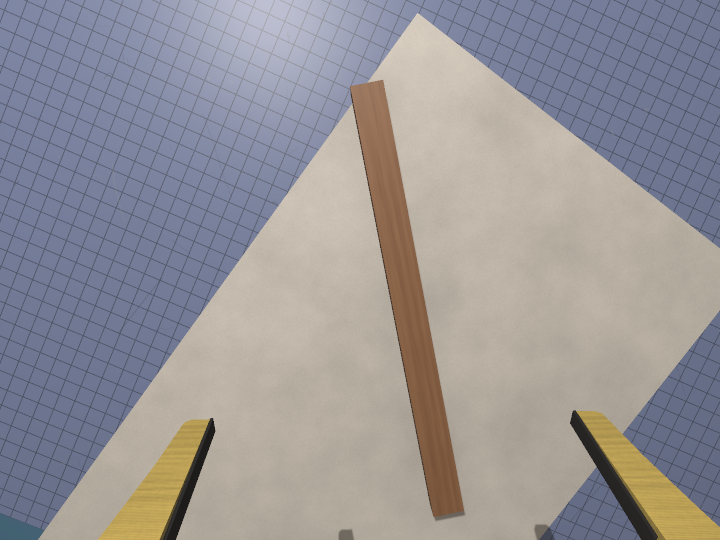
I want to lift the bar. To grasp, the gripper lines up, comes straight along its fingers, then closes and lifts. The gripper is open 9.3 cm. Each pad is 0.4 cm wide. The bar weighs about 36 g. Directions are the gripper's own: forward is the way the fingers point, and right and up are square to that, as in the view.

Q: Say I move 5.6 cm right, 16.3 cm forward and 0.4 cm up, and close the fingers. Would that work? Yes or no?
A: No
